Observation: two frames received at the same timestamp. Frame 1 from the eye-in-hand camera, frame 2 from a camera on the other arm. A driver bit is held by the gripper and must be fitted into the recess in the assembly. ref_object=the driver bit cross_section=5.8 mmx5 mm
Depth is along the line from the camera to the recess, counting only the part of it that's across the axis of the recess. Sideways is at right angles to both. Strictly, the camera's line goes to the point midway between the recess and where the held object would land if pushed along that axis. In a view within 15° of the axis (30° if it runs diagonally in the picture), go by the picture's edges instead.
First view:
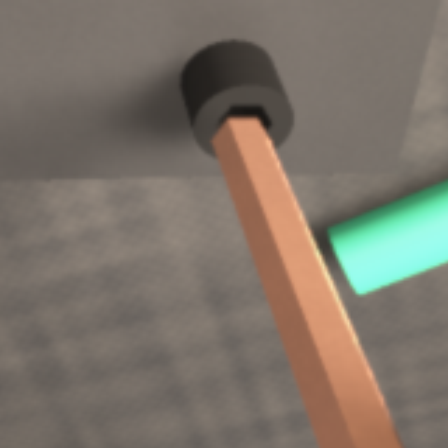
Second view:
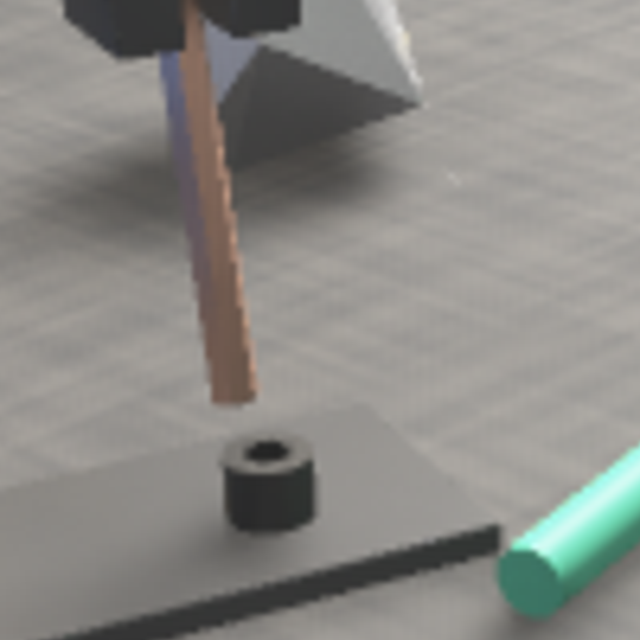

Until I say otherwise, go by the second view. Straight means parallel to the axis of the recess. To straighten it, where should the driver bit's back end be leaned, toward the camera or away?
It should be leaned toward the camera.
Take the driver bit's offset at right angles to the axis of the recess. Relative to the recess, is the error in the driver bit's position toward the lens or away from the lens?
Away from the lens
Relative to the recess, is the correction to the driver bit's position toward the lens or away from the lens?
Toward the lens
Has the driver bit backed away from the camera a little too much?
Yes
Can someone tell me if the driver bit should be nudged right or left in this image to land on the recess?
It should be nudged right.
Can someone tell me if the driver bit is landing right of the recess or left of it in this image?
It's landing left of it.
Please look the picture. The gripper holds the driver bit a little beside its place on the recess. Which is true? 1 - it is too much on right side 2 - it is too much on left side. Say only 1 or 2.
2
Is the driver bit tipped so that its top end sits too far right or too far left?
left
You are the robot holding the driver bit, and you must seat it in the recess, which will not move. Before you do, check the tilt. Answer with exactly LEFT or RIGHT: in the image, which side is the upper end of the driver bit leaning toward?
LEFT
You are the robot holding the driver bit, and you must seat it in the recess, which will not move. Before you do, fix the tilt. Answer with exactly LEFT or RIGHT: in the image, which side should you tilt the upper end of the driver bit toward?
RIGHT
